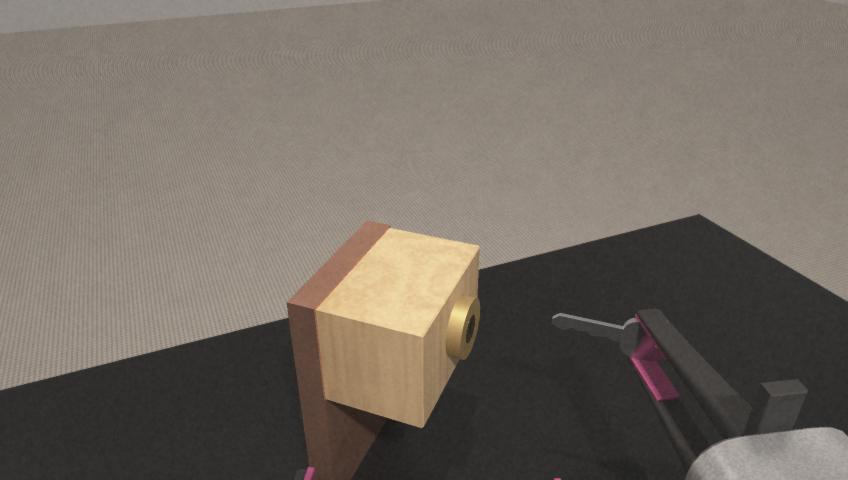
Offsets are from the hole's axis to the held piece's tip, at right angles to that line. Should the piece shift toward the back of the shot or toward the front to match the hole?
Toward the front

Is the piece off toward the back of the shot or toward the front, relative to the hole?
Toward the back

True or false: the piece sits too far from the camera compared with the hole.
True

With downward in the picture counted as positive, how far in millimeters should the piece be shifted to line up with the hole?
+12.9 mm

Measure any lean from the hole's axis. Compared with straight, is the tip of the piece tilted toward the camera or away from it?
The tip is tilted 6° toward the camera.
